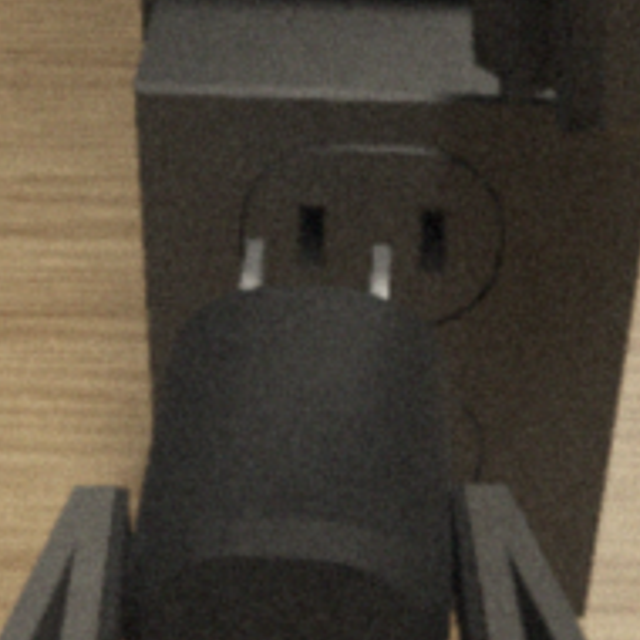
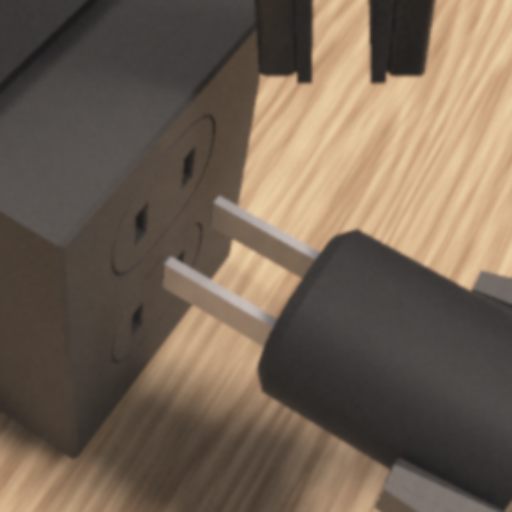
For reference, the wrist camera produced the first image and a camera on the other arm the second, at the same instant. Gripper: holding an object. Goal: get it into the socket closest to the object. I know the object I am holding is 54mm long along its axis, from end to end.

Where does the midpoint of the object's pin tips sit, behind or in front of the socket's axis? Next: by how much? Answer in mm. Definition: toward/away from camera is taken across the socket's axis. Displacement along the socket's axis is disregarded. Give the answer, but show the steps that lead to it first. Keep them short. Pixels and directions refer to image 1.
Image 1: tip at (318, 268), socket at (371, 240)
Image 2: tip at (189, 239), socket at (165, 195)
Let g be the gap along the axis, d the offset away from image 1's camera, and s the offset to the right in image 1
s ≈ -5.3 mm
In image 1 it looks 3.0 mm out along the axis: 0.52 g + 0.85 d + 0.02 s = 3.0
In image 2 it looks 6.2 mm out along the axis: 0.96 g + 0.24 d + 0.16 s = 6.2
Solving: g = 7.6 mm, d = -1.0 mm
=> In front, 1.0 mm
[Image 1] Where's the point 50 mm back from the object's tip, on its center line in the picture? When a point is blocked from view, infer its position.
(286, 605)
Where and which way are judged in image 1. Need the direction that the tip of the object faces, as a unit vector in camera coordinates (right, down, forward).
[0.07, -0.64, 0.76]
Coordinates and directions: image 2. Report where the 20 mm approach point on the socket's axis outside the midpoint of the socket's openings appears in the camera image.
(280, 260)
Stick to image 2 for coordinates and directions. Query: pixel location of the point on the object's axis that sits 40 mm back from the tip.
(438, 384)
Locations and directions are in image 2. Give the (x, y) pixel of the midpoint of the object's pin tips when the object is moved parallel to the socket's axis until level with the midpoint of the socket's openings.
(145, 214)
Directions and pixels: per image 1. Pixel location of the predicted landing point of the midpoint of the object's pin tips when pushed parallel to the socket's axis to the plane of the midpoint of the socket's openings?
(322, 229)
